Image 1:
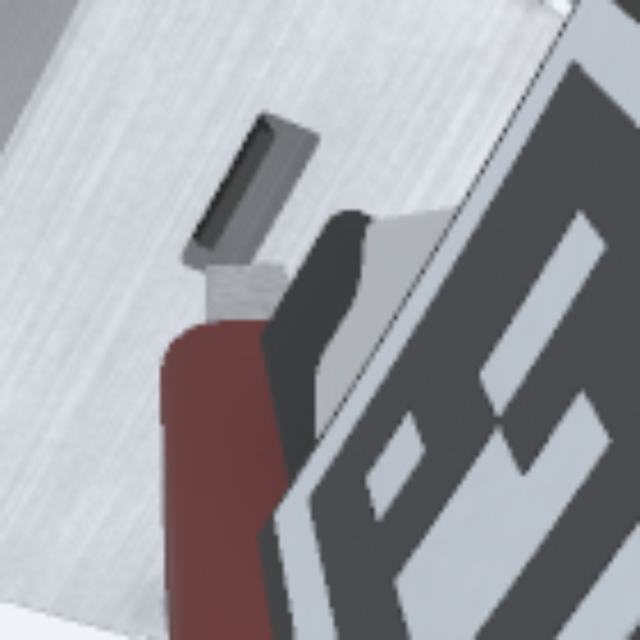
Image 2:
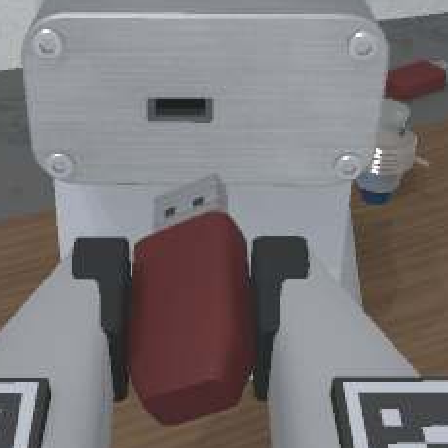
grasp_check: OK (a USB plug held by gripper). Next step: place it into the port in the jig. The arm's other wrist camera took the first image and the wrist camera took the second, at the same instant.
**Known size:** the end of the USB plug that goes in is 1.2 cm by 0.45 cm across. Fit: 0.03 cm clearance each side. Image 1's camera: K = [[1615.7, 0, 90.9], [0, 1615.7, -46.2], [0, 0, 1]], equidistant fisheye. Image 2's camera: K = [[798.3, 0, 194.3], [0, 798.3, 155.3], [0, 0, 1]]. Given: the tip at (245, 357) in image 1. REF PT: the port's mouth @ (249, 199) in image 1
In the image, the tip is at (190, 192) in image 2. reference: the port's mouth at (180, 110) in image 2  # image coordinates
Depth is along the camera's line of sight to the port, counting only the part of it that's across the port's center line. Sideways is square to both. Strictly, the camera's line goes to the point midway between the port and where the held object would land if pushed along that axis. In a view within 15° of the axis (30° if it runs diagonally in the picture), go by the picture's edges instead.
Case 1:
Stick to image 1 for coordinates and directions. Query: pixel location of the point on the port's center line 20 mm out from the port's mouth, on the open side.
(330, 342)
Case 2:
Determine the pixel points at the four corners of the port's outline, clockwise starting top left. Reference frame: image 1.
(261, 109), (323, 135), (238, 286), (176, 262)
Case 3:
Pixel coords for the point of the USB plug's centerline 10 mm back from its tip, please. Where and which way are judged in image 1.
(260, 444)
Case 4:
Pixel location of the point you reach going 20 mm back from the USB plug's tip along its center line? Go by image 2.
(190, 281)
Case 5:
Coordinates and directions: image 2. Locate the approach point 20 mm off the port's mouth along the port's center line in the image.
(177, 163)
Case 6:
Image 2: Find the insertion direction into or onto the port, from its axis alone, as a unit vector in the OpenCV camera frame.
[0.00, -0.50, 0.86]
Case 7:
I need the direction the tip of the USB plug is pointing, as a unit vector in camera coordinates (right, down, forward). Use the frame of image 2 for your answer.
[0.00, -0.64, 0.77]
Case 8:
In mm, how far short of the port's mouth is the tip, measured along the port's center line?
21.2 mm
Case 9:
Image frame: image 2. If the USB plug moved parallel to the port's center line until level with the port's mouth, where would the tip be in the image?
(191, 133)
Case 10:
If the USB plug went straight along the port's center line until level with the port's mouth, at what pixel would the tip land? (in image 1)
(173, 201)
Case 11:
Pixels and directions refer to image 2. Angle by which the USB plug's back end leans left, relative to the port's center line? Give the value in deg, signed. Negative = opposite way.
-1
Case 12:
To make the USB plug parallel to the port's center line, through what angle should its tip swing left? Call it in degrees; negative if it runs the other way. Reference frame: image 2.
-1
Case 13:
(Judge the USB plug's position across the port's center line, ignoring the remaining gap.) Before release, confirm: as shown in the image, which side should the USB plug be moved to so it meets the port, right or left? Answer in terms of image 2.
Left
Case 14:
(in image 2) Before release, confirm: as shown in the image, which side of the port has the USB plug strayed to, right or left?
Right
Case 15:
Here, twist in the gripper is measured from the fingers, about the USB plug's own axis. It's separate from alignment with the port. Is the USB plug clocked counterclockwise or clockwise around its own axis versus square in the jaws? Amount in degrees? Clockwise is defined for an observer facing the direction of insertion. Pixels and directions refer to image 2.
28° counterclockwise
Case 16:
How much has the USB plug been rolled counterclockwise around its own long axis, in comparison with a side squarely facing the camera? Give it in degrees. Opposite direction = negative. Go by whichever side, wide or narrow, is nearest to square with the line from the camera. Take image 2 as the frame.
+28
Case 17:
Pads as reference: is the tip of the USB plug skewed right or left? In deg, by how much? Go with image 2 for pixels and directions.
0°
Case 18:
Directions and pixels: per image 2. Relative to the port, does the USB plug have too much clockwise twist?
No.
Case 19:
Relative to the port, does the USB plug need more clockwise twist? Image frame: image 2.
Yes.
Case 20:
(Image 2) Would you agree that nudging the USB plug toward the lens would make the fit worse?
No
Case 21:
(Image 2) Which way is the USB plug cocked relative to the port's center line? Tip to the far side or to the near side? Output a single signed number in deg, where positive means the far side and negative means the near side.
-10
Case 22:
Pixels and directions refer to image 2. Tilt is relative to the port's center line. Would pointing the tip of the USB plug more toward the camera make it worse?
Yes
